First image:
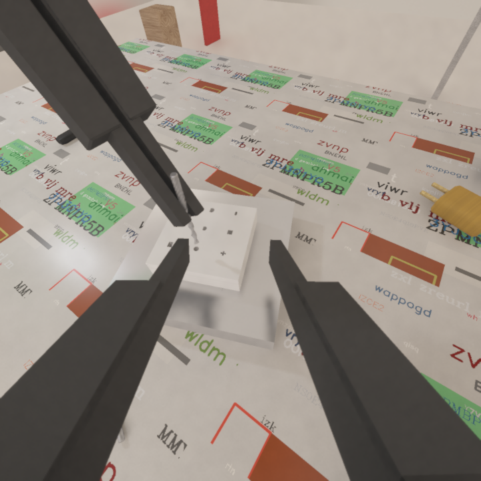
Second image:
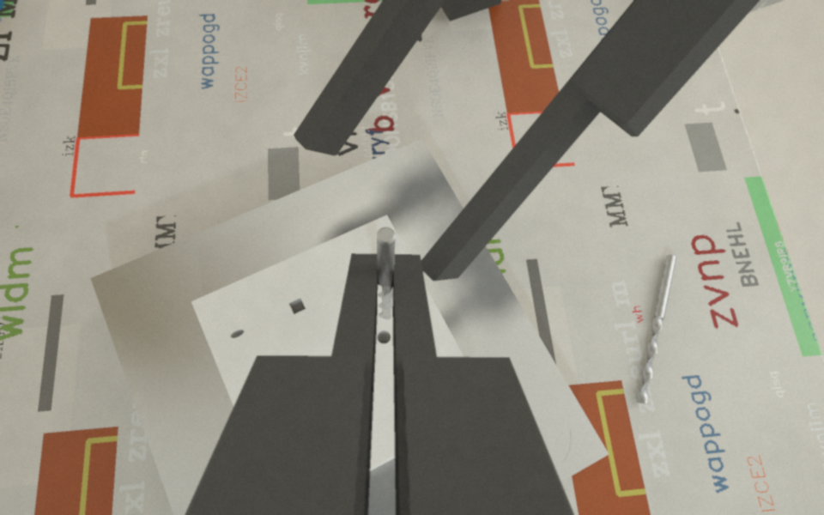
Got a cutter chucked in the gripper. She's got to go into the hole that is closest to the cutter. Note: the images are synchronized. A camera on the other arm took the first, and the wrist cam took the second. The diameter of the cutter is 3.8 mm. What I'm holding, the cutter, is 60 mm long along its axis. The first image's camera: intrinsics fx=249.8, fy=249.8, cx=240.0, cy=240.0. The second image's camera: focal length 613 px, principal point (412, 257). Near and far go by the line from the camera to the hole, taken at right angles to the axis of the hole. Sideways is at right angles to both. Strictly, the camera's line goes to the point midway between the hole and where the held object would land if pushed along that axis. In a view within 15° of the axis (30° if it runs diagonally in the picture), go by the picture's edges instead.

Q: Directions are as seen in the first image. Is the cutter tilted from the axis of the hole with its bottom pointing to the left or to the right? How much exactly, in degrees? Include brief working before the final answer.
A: Bottom at (196, 242)
50 mm back along its center line: (178, 189)
If it were straight, that would be at (178, 189)
The difference has a component of 0.0 px to the right
At about 1.89 px/mm, that's 0.0 / 1.89 = 0.0 mm
Its tail end leans asin(0.0 / 50) = 0° that way
Answer: 0 deg

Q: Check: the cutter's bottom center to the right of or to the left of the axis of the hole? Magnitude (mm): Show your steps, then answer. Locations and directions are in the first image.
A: Bottom at (196, 242), hole at (196, 248)
Gap along the axis ≈ 10.9 mm
Pushed straight in, it lands at (199, 251)
Its miss has a component of 2.2 px to the right
Scale that way ≈ 1.38 px/mm
Offset = 2.2 / 1.38 = 1.6 mm
Answer: 1.6 mm right

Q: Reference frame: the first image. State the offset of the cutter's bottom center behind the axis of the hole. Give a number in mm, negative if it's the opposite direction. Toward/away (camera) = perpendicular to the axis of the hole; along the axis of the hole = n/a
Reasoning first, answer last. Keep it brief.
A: The first image: bottom at (196, 242), hole at (196, 248)
The second image: bottom at (384, 316), hole at (384, 337)
Let g be the gap along the axis, d the offset away from the first image's camera, and s the offset to the right in the first image
s ≈ 1.6 mm
In the first image it looks 3.8 mm out along the axis: 0.59 g + 0.81 d - 0.01 s = 3.8
In the second image it looks 6.1 mm out along the axis: 0.24 g - 0.85 d + 0.47 s = 6.1
Solving: g = 10.9 mm, d = -3.2 mm
Answer: -3.2

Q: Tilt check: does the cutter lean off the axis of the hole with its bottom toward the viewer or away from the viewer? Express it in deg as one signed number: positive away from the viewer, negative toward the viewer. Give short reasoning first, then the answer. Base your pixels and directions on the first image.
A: If it were straight, the cutter would be seen about 37° from end-on
It's seen about 37° from end-on
Its tail end leans 37 - 37 = 0°
Answer: 0
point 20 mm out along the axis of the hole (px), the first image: (190, 232)
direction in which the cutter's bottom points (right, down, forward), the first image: [0.05, 0.58, 0.81]
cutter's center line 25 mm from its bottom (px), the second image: (385, 289)
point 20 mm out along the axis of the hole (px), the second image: (384, 319)
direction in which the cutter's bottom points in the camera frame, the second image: [-0.05, 0.36, 0.93]
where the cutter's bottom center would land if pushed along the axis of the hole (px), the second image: (384, 325)
